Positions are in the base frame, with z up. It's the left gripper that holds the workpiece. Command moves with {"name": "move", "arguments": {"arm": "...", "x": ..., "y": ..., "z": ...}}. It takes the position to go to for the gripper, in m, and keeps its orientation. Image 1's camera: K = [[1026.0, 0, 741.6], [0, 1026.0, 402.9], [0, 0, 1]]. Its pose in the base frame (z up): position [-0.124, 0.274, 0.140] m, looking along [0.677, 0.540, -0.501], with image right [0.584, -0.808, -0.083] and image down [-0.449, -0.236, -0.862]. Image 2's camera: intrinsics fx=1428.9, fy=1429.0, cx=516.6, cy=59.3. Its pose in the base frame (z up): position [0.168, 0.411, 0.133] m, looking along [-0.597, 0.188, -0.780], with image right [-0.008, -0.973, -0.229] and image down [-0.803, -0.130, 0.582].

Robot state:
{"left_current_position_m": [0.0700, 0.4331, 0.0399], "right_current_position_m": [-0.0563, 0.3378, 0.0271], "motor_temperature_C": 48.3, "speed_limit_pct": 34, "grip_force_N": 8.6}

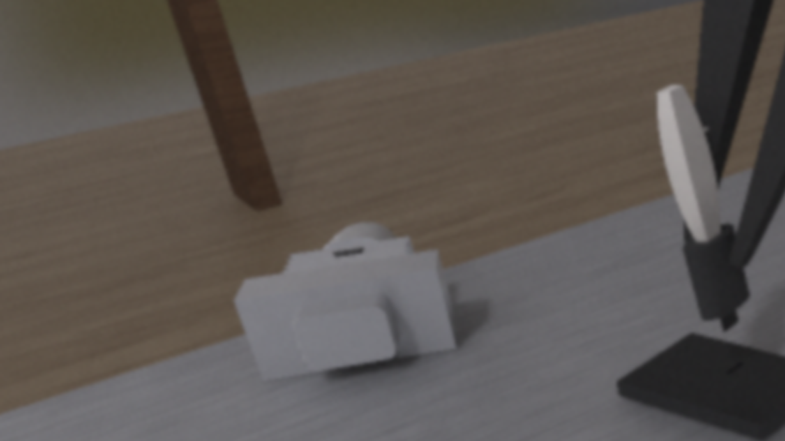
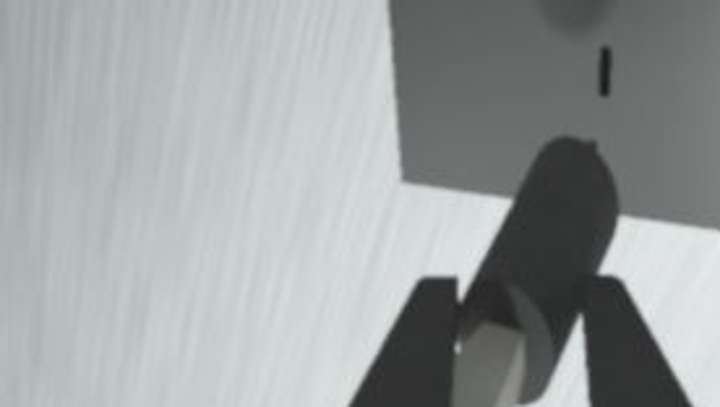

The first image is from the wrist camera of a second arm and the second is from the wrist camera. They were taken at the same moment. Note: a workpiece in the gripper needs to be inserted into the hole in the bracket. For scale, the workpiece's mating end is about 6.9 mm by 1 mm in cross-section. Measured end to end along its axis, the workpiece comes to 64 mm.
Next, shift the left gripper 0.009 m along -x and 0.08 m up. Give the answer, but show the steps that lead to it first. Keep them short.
Now at [0.0700, 0.4331, 0.0399]
Move by [-0.0090, 0.0000, 0.0800]
x: 0.0700 - 0.0090 = 0.0610
y: 0.4331 + 0.0000 = 0.4331
z: 0.0399 + 0.0800 = 0.1199
So: {"name": "move", "arguments": {"arm": "left", "x": 0.0610, "y": 0.4331, "z": 0.1199}}
